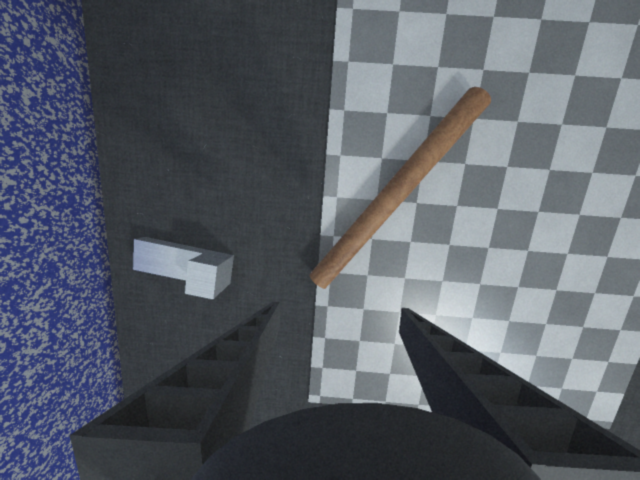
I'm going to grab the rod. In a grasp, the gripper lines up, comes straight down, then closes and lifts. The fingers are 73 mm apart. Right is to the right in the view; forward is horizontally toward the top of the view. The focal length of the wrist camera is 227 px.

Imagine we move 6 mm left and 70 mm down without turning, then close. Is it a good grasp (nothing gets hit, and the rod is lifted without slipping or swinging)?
No
